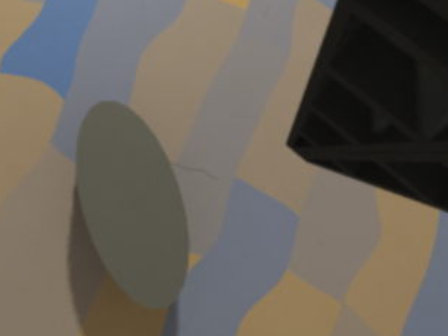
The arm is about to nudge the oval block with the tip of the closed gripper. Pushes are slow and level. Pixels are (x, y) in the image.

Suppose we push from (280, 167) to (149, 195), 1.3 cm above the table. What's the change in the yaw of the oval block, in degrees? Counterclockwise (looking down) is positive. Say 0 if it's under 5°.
0
